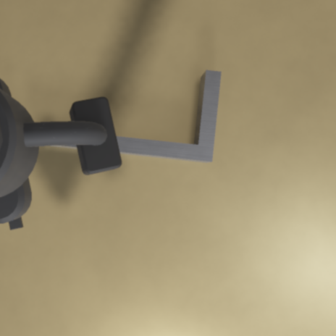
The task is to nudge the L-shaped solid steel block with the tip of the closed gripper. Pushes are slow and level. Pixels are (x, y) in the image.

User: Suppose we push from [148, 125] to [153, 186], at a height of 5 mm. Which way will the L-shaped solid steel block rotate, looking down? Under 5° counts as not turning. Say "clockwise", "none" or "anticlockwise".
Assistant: none
